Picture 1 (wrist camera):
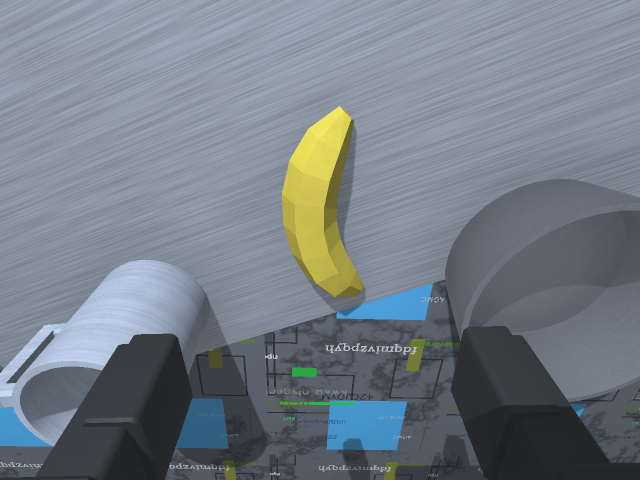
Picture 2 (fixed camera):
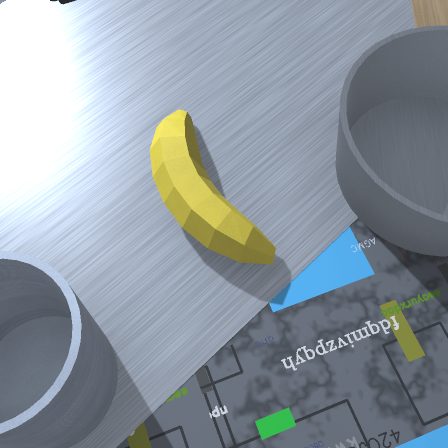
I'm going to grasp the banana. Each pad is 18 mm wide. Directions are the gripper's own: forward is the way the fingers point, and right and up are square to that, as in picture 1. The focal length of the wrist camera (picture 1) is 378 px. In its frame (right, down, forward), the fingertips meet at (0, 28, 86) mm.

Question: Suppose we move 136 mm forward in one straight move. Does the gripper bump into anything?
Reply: No.

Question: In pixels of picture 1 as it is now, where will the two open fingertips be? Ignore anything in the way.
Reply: (261, 173) and (373, 170)

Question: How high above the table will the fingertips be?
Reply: 13 mm
